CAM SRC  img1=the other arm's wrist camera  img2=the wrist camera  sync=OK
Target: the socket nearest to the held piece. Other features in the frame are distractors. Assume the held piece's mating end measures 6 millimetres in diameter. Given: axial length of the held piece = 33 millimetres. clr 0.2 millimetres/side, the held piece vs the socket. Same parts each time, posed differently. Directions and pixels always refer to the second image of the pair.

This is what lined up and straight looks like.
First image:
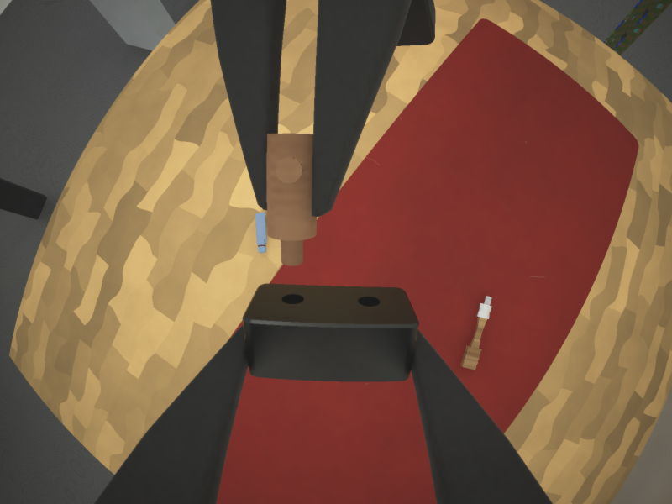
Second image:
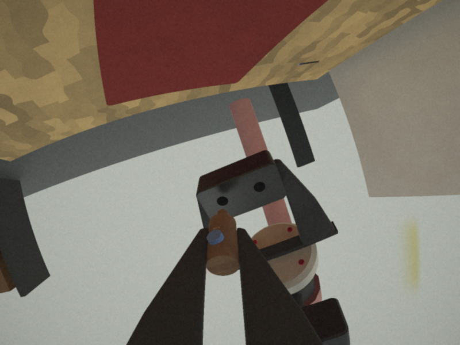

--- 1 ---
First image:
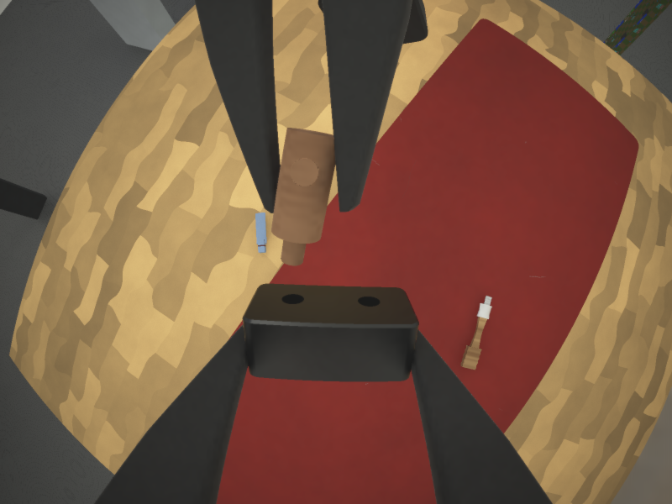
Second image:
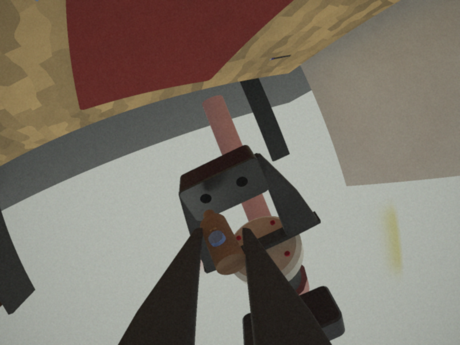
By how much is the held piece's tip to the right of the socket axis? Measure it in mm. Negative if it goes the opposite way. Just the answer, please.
+0.6
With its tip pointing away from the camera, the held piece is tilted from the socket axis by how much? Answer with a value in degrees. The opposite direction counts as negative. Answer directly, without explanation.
-1
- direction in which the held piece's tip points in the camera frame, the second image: [-0.35, -0.45, 0.82]

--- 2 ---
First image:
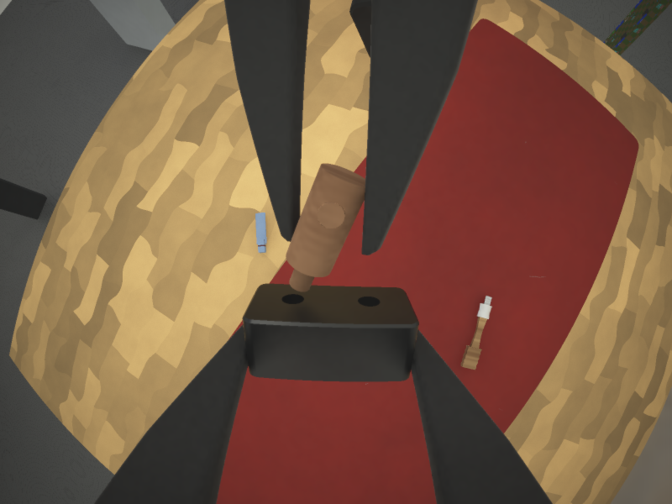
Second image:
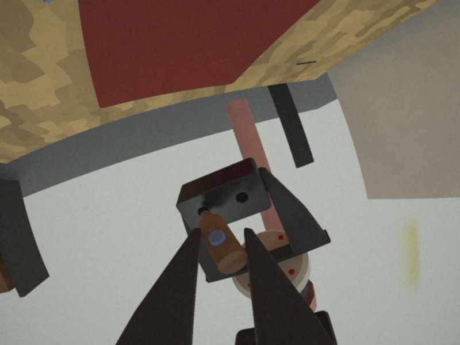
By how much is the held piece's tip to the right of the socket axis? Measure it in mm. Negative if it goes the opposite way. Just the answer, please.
+1.3
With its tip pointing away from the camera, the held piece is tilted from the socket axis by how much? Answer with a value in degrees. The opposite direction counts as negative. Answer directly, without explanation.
+4
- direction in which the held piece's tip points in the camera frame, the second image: [-0.42, -0.41, 0.81]

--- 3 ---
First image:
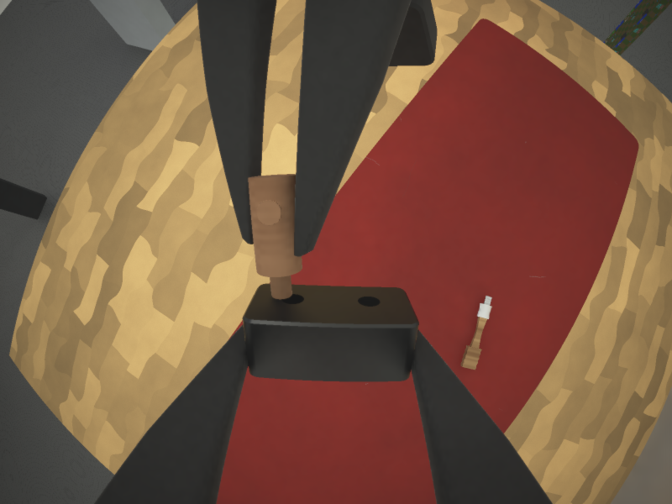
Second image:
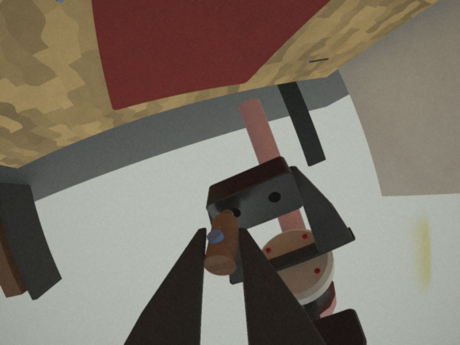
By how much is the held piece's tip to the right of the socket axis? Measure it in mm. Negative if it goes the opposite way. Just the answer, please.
-3.6
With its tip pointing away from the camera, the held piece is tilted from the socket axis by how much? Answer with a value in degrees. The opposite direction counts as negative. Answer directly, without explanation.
0
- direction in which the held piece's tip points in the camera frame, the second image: [0.06, -0.45, 0.89]

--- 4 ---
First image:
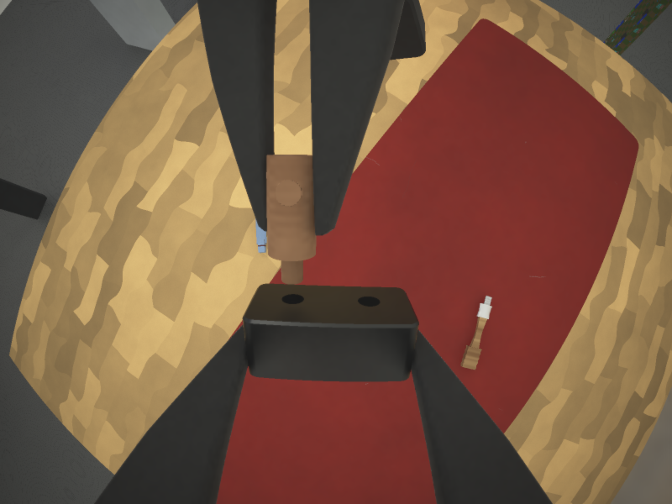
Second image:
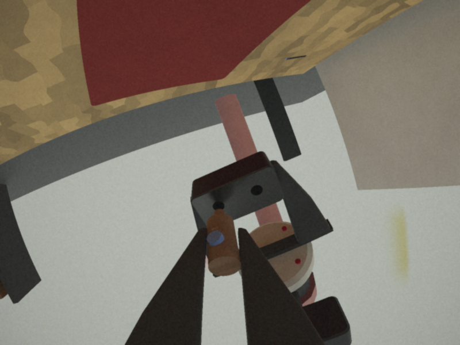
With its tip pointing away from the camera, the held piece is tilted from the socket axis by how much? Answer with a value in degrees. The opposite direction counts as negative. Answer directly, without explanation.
0
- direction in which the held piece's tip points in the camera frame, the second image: [-0.11, -0.47, 0.88]
